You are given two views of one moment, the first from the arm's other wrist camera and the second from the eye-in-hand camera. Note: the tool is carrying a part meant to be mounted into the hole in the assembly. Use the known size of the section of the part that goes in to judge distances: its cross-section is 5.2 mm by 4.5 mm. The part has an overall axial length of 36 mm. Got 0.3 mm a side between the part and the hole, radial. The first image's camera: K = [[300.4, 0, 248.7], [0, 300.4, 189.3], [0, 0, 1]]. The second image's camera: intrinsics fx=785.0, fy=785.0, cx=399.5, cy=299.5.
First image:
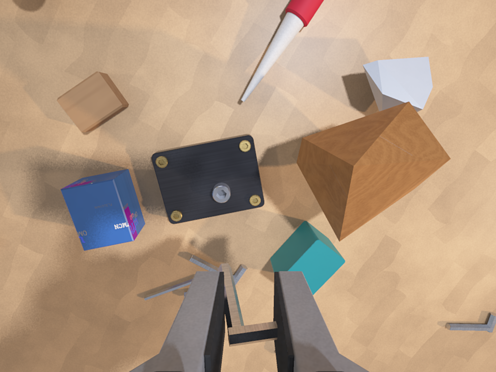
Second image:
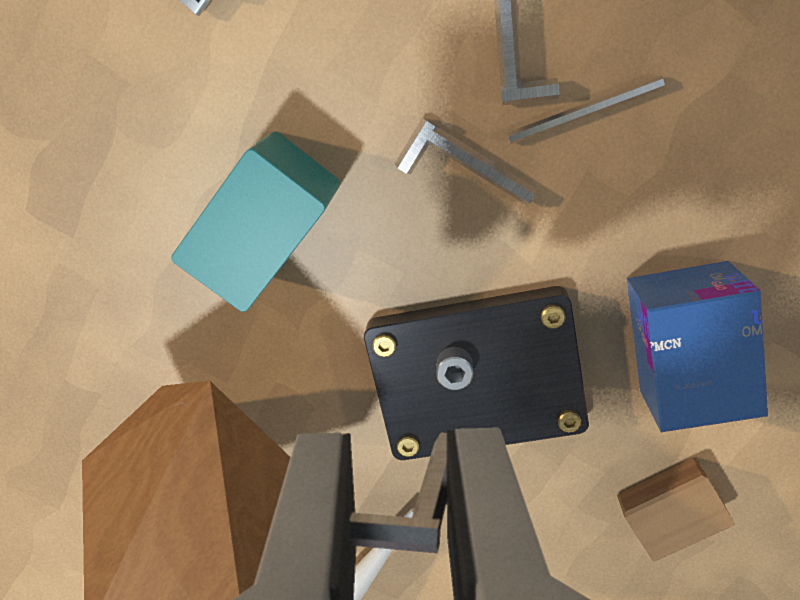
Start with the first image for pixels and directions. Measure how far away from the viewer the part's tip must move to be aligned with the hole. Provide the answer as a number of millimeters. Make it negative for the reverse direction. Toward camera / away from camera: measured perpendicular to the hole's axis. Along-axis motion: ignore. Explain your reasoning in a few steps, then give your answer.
The first image: leading end at (224, 267), hole at (221, 194)
The second image: leading end at (447, 442), hole at (454, 374)
Let g be the gap along the axis, d the offset away from the first image's camera, and s the offset to the right in the first image
s ≈ 2.3 mm
In the first image it looks 28.7 mm out along the axis: 0.3 g + 0.95 d - 0.02 s = 28.7
In the second image it looks 13.7 mm out along the axis: 0.44 g - 0.9 d - 0.05 s = 13.7
Solving: g = 56.7 mm, d = 12.4 mm
So: -12.4
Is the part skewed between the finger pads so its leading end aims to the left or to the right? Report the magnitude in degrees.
11 degrees left
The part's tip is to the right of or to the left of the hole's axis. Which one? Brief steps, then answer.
Leading end at (224, 267), hole at (221, 194)
Gap along the axis ≈ 57.3 mm
Pushed straight in, it lands at (224, 215)
Its miss has a component of 4.0 px to the right
Scale that way ≈ 1.76 px/mm
Offset = 4.0 / 1.76 = 2.3 mm
So: right
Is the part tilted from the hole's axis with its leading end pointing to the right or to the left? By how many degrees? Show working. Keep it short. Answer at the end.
Leading end at (224, 267)
30 mm back along its center line: (235, 326)
If it were straight, that would be at (224, 320)
The difference has a component of 11.9 px to the right
At about 3.33 px/mm, that's 11.9 / 3.33 = 3.6 mm
Its tail end leans asin(3.6 / 30) = 7° that way, so its leading end points to the left
So: 7 degrees left
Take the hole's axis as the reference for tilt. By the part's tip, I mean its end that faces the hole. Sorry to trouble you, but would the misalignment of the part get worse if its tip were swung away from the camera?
No
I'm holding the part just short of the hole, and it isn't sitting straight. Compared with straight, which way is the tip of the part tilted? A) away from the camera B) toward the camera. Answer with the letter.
B
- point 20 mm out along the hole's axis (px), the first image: (220, 206)
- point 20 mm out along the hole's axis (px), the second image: (455, 409)
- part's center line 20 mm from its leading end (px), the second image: (434, 492)
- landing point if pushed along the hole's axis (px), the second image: (448, 332)
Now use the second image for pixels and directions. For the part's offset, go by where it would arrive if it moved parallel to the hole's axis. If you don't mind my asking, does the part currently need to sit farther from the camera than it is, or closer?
farther
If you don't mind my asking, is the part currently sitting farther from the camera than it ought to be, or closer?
closer
